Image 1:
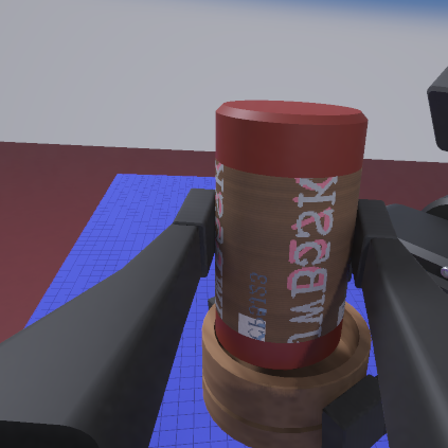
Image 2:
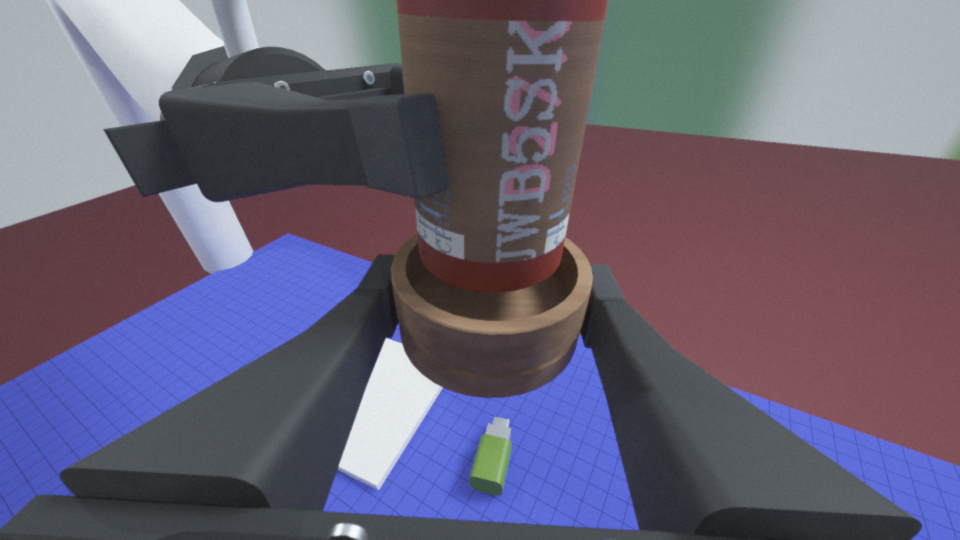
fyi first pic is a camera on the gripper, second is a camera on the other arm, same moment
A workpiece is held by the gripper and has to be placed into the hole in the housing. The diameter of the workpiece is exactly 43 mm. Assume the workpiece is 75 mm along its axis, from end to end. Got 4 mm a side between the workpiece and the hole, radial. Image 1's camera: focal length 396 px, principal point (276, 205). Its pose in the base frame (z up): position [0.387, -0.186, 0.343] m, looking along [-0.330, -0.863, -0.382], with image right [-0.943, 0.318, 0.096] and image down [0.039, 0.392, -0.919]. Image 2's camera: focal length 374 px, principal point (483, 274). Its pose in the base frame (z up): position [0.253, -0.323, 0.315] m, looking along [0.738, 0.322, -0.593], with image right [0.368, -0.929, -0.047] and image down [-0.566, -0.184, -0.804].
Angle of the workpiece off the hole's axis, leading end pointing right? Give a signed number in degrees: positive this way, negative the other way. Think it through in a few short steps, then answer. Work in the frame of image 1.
Leading end at (278, 329)
50 mm back along its center line: (286, 191)
If it were straight, that would be at (287, 191)
The difference has a component of 0.3 px left
At about 3.28 px/mm, that's 0.3 / 3.28 = 0.1 mm
Its tail end leans asin(0.1 / 50) = 0° that way
=> 0
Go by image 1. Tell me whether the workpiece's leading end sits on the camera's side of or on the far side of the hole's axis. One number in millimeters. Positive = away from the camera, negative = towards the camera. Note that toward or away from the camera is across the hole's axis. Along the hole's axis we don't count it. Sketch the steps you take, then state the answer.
Image 1: leading end at (278, 329), hole at (286, 324)
Image 2: leading end at (490, 252), hole at (491, 261)
Let g be the gap along the axis, d the offset away from image 1's camera, and s the offset to the right in image 1
s ≈ -2.9 mm
In image 1 it looks -1.9 mm out along the axis: 0.81 g + 0.59 d + 0.01 s = -1.9
In image 2 it looks 2.7 mm out along the axis: 0.82 g - 0.37 d - 0.43 s = 2.7
Solving: g = 0.2 mm, d = -3.5 mm
=> -3.5
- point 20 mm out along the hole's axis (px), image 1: (290, 274)
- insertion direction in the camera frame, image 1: [-0.05, 0.94, 0.33]
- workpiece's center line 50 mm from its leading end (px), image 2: (498, 69)
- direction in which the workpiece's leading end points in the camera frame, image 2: [-0.03, 0.80, 0.60]
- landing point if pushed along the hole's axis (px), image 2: (490, 253)
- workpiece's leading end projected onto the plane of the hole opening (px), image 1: (278, 329)
